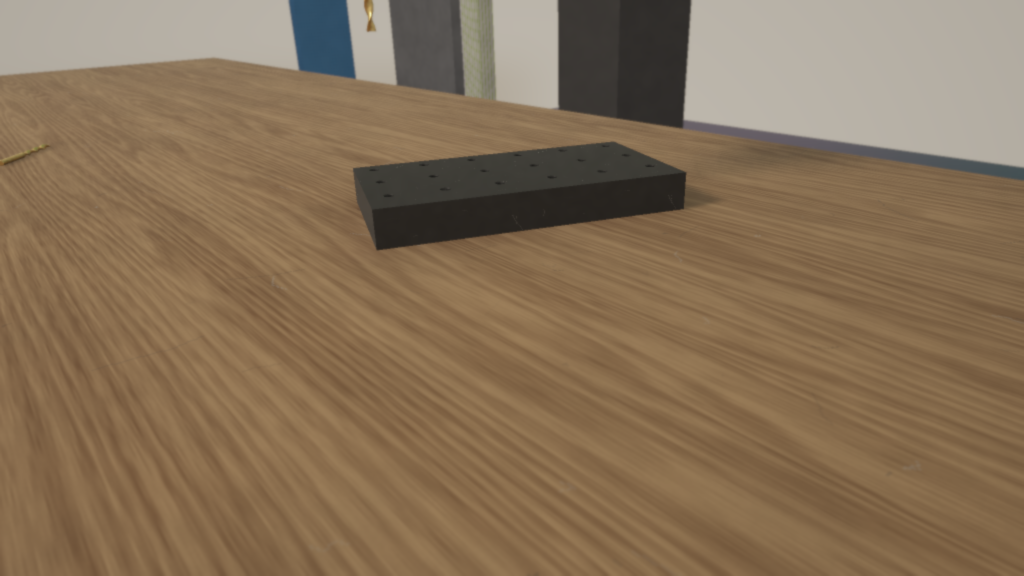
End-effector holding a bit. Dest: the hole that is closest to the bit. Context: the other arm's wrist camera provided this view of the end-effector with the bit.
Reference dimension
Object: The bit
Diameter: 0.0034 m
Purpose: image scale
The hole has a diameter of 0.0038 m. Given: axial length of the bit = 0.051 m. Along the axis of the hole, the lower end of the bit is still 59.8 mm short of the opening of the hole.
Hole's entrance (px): (388, 195)
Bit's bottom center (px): (371, 31)
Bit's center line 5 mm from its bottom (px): (369, 16)
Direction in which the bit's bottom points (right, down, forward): [0.03, 0.92, 0.40]
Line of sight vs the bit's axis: 87.3 deg
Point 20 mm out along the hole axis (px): (383, 144)
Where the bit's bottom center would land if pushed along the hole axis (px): (388, 193)
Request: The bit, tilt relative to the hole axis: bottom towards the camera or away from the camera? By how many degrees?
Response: Can't tell exactly from this view: probably between 22.0 deg towards and 6.0 deg away. A closer look or another angle would help.
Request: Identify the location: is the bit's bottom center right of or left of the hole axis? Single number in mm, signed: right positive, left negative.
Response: 0.1
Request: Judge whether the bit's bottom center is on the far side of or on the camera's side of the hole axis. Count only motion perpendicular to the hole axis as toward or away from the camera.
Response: Far side
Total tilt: 0.0 deg
